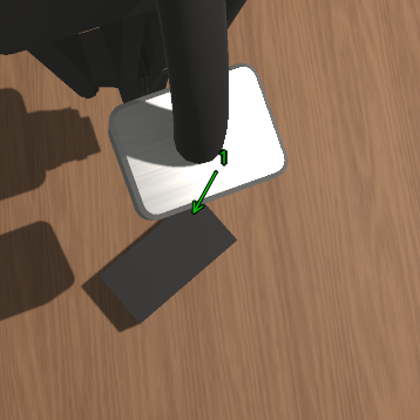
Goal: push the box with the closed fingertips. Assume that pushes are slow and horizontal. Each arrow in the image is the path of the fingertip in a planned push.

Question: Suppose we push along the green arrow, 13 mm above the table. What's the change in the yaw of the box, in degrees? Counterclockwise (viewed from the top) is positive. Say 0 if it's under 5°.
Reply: 0
